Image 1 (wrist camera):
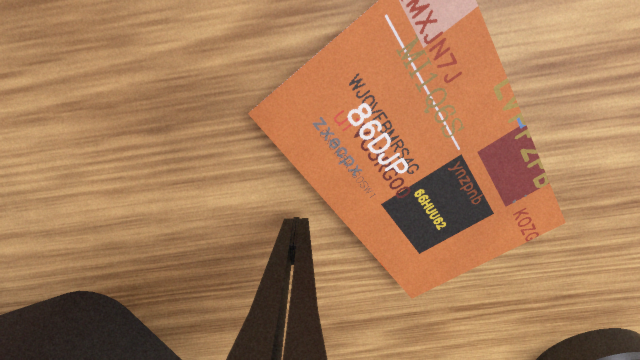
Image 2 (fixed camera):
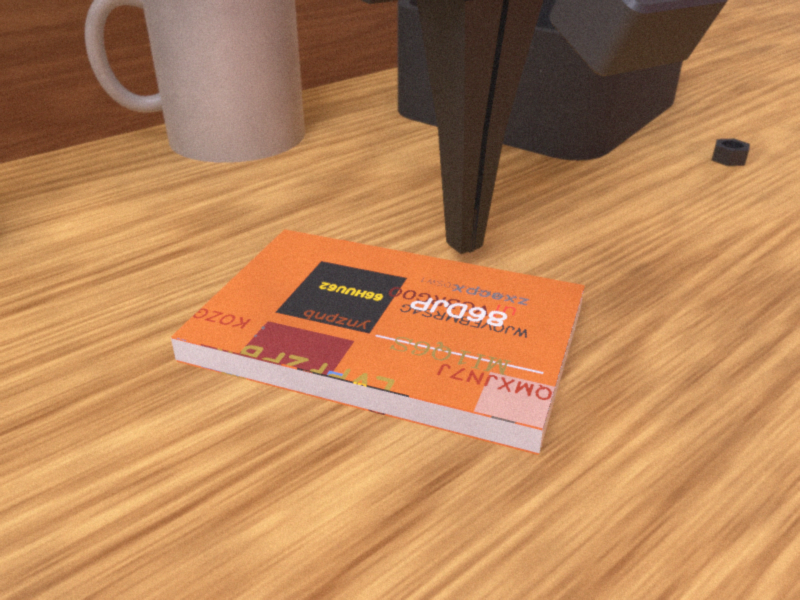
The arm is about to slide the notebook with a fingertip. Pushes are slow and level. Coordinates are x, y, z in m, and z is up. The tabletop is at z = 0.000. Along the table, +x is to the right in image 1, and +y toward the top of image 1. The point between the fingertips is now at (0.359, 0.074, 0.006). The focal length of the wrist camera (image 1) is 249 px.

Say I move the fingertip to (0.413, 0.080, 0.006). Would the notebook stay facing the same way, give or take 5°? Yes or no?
No

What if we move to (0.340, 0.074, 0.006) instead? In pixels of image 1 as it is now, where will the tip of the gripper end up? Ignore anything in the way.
(262, 226)
